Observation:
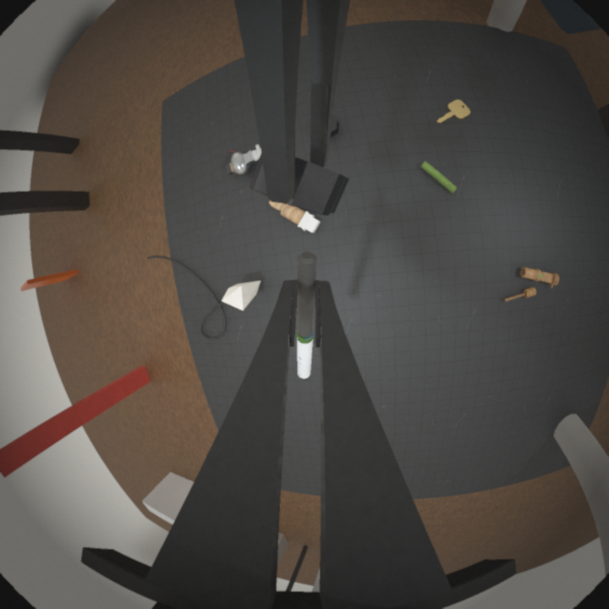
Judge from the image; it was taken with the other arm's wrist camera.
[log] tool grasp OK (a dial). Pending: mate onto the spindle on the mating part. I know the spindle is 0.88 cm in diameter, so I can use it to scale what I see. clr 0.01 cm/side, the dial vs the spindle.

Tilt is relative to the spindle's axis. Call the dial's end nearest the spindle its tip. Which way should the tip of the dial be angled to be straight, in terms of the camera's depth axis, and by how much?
Away from the camera, 16°

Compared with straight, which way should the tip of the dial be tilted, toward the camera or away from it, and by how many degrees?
Away from the camera, 16°

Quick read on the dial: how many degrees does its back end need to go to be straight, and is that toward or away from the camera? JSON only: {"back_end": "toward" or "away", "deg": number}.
{"back_end": "toward", "deg": 16}

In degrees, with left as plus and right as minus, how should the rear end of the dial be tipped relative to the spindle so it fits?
+20°

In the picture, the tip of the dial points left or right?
left

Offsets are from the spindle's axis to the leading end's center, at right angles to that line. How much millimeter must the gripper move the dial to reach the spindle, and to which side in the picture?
6.3 mm to the right

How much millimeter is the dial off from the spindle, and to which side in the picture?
6.3 mm to the left

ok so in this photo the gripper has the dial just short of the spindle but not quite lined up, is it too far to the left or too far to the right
too far to the left
